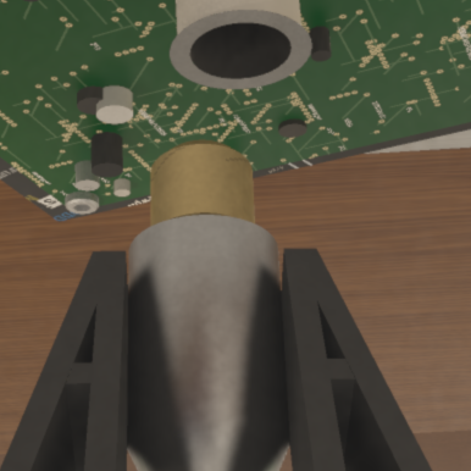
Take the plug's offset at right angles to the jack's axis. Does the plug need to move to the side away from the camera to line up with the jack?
Yes
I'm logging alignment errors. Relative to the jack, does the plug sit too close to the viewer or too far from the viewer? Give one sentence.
It sits too close to the viewer.
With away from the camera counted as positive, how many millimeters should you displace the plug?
0.7 mm
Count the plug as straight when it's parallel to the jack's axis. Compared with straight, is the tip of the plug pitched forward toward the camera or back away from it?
The tip is pitched back away from the camera.
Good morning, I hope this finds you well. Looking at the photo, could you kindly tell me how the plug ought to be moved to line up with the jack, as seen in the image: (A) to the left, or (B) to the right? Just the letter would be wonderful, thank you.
B
